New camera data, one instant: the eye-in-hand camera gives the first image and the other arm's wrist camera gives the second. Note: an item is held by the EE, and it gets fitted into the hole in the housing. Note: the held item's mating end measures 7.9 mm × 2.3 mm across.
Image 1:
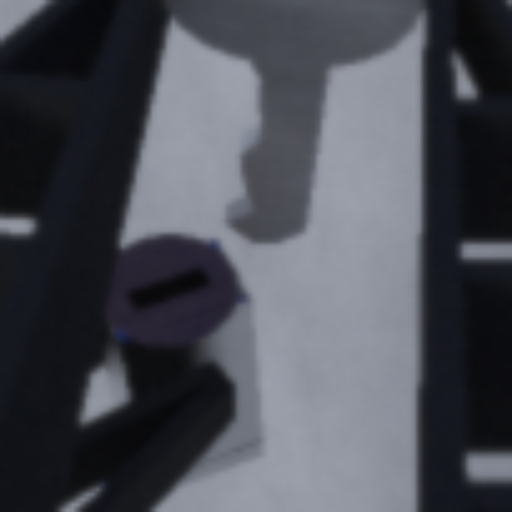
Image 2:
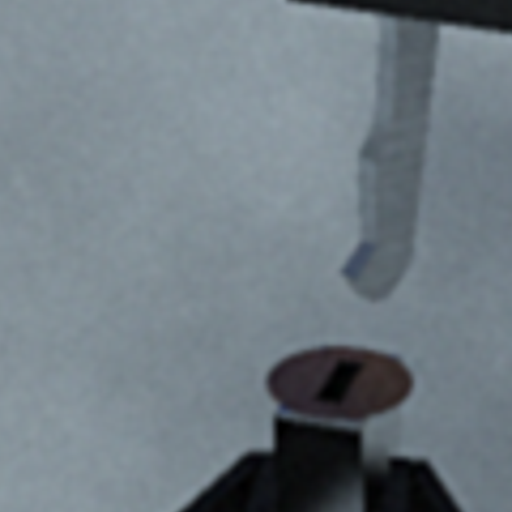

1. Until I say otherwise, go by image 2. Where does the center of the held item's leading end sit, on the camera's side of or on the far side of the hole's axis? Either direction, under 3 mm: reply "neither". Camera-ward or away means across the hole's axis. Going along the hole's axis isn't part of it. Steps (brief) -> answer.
Image 2: tip at [372, 296], hole at [339, 381]
Image 1: tip at [264, 234], hole at [168, 289]
Let g be the gap along the axis, d the offset away from image 2's camera, and s the offset to the right in image 2
s ≈ 3.2 mm
In image 2 it looks 8.5 mm out along the axis: 0.87 g + 0.5 d - 0.01 s = 8.5
In image 1 it looks 10.0 mm across the axis (right is positive): 0.85 d + 0.53 s = 10.0
Solving: g = 4.2 mm, d = 9.8 mm
Answer: Far side

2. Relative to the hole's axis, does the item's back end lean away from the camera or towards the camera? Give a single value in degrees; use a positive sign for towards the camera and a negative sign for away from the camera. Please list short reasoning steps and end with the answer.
Tip at [372, 296]
20 mm back along its center line: [394, 103]
If it were straight, that would be at [374, 105]
The difference has a component of 2.7 px away from the camera
At about 3.46 px/mm, that's 2.7 / 3.46 = 0.8 mm
Its back end leans asin(0.8 / 20) = 2° that way, so its tip points towards the camera
Answer: -2

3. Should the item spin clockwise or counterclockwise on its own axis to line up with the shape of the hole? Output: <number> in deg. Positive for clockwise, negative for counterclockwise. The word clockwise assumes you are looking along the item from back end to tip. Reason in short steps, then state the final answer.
Across its tip, its midline runs from [364, 292] to [380, 300]
Matched to the hole, that would run from [361, 293] to [383, 298]
So it's rolled about 29° clockwise
Answer: -29

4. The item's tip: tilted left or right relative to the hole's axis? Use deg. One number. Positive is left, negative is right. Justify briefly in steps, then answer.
Tip at [372, 296]
20 mm back along its center line: [394, 103]
If it were straight, that would be at [374, 105]
The difference has a component of 20.2 px right
At about 10.62 px/mm, that's 20.2 / 10.62 = 1.9 mm
Its back end leans asin(1.9 / 20) = 5° that way, so its tip points left
Answer: +5
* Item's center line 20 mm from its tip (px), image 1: [277, 118]
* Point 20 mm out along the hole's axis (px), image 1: [152, 171]
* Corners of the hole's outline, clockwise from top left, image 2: [339, 359], [365, 363], [340, 405], [312, 401]
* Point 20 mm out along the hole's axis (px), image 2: [339, 185]
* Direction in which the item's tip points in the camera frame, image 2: [-0.10, 0.96, 0.24]
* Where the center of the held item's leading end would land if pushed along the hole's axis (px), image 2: [372, 333]
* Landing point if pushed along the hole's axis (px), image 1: [265, 257]

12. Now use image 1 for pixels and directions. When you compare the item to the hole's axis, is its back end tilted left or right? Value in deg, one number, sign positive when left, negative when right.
-5

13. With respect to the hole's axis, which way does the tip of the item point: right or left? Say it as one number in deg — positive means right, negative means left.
-5
